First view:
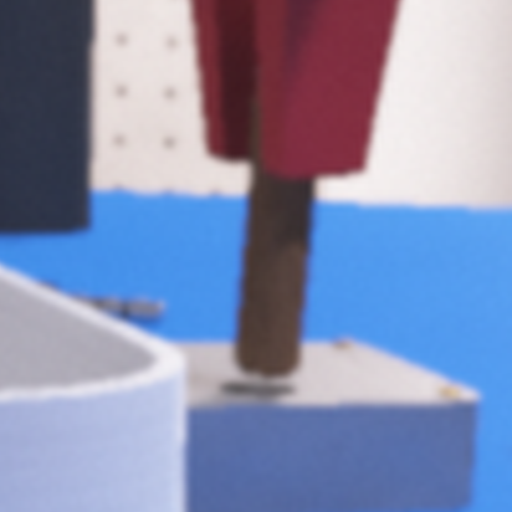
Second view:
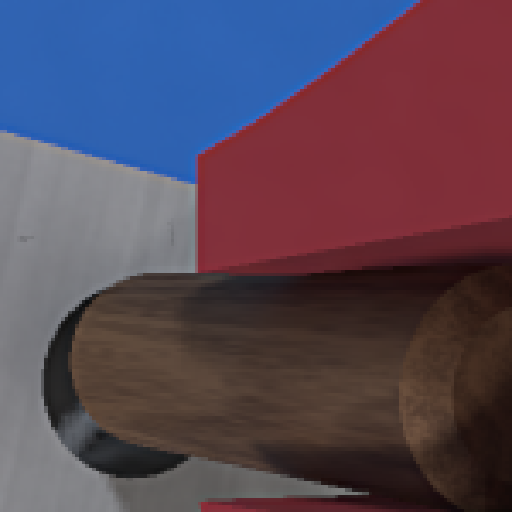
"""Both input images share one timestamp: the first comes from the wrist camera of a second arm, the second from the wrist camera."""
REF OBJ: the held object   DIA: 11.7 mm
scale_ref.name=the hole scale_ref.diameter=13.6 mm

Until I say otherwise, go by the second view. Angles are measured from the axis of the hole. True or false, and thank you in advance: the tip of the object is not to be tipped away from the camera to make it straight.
True
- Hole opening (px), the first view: [258, 388]
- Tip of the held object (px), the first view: [265, 374]
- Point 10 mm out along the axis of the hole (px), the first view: [260, 330]
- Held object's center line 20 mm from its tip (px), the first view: [276, 257]
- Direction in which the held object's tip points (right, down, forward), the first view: [-0.11, 0.97, 0.23]
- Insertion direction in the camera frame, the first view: [-0.06, 0.96, 0.26]
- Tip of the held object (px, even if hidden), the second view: [145, 359]
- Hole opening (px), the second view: [135, 381]
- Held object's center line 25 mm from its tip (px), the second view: [276, 371]
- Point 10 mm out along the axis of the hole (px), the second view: [189, 387]
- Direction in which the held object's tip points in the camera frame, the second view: [-0.26, -0.05, 0.96]
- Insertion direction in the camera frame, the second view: [-0.31, -0.05, 0.95]
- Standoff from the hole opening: 3 mm
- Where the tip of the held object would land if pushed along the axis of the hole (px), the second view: [132, 357]
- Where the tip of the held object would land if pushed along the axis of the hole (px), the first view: [264, 389]
